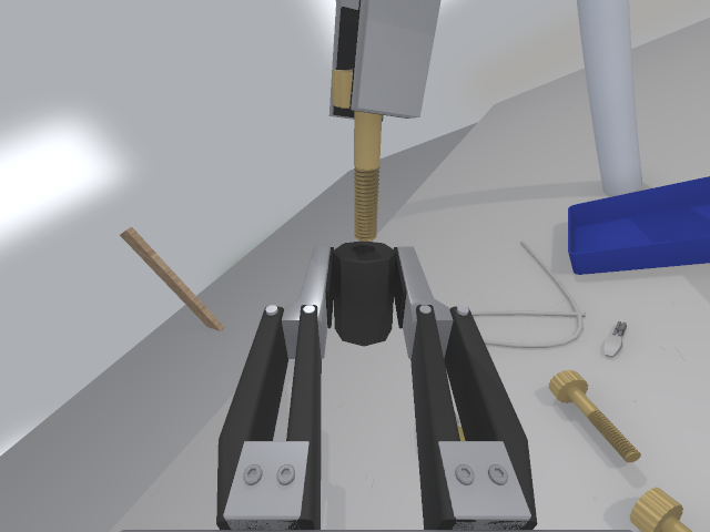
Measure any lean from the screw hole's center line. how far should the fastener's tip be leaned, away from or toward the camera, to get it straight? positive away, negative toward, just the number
-11.1°

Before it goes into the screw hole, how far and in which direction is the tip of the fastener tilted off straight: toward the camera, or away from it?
11.1° away from the camera

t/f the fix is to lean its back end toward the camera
false

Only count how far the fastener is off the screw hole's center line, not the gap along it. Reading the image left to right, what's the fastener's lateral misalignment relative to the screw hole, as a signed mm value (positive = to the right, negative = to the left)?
+0.9 mm

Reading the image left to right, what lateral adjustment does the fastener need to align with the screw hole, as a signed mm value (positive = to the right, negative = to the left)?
-0.9 mm

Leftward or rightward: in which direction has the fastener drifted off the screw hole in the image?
Rightward

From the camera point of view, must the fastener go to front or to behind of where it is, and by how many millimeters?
To behind, 2.8 mm
